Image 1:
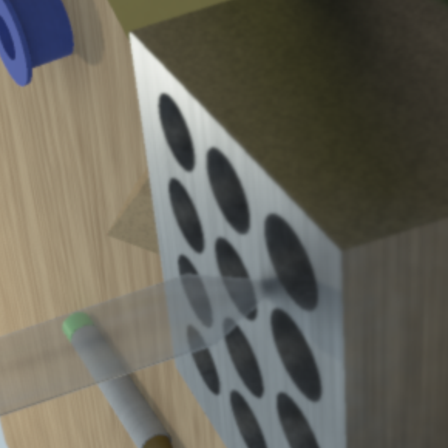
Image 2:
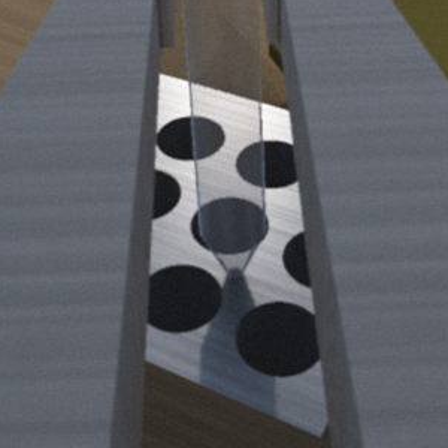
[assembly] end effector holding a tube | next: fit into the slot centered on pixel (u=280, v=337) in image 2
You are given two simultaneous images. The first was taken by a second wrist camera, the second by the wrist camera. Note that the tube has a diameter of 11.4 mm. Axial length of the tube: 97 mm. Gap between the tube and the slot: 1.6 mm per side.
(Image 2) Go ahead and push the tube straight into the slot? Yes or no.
No. Move the tube 7 mm right and 14 mm closer to the camera. Then slide it straight in.
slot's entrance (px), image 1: (289, 262)
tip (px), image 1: (261, 288)
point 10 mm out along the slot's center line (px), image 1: (223, 283)
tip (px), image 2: (235, 271)
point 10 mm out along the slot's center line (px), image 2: (279, 292)
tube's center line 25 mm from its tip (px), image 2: (228, 158)
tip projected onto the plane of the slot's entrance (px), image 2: (235, 272)
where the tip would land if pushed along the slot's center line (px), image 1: (263, 288)
